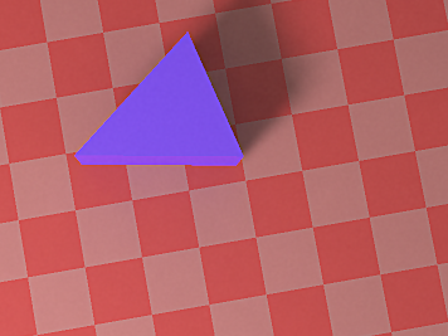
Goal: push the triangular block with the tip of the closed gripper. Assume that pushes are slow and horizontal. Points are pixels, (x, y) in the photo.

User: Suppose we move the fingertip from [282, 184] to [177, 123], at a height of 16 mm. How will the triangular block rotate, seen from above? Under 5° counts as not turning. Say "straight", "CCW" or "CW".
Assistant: straight
